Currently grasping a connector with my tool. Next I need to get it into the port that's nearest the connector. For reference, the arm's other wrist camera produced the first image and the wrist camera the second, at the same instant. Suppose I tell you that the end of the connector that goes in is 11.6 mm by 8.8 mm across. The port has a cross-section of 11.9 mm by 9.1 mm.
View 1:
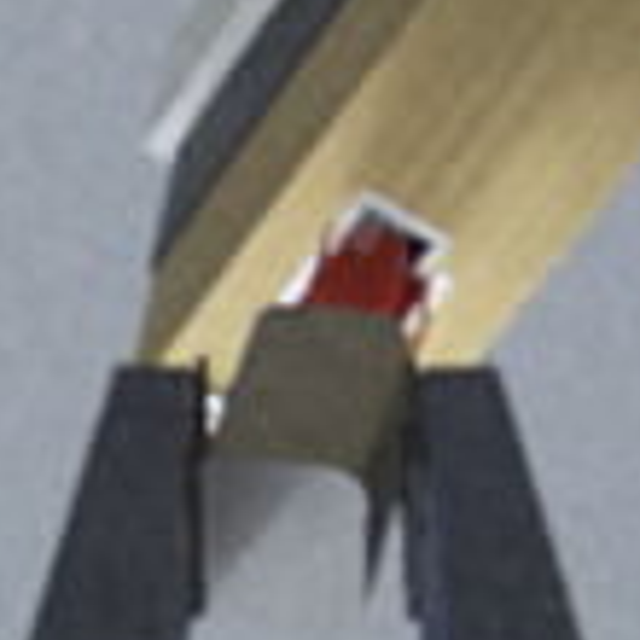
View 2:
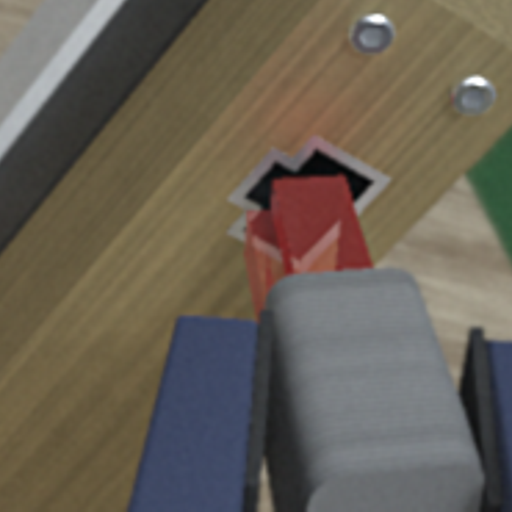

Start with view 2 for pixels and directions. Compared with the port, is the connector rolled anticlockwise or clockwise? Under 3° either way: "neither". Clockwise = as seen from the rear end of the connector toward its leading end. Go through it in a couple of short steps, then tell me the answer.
Across its leading end, its midline runs from (256, 230) to (350, 225)
Matched to the port, that would run from (265, 209) to (341, 245)
So it's rolled about 32° anticlockwise
Answer: Anticlockwise
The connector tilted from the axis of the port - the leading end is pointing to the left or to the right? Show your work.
Leading end at (304, 228)
20 mm back along its center line: (347, 395)
If it were straight, that would be at (310, 408)
The difference has a component of 37.4 px to the right
At about 12.81 px/mm, that's 37.4 / 12.81 = 2.9 mm
Its rear end leans asin(2.9 / 20) = 8° that way, so its leading end points to the left
Answer: Left
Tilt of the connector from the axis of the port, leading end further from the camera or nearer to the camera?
Further
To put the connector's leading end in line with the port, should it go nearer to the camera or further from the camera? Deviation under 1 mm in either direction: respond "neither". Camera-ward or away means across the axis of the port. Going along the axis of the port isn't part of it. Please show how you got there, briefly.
View 2: leading end at (304, 228), port at (308, 205)
View 1: leading end at (367, 283), port at (363, 274)
Let g be the gap along the axis, d the offset away from view 2's camera, and s the offset to the right in view 2
s ≈ -0.5 mm
In view 2 it looks 2.0 mm out along the axis: 0.66 g + 0.75 d = 2.0
In view 1 it looks 0.7 mm out along the axis: 0.52 g - 0.84 d + 0.13 s = 0.7
Solving: g = 2.4 mm, d = 0.6 mm
Answer: neither
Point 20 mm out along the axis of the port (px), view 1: (352, 408)
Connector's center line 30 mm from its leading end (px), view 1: (293, 512)
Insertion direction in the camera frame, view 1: [0.11, -0.59, 0.80]
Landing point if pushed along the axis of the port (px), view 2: (303, 210)
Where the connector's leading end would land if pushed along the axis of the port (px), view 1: (368, 268)
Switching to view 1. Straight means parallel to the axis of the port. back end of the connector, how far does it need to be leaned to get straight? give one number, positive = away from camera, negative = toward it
-4°
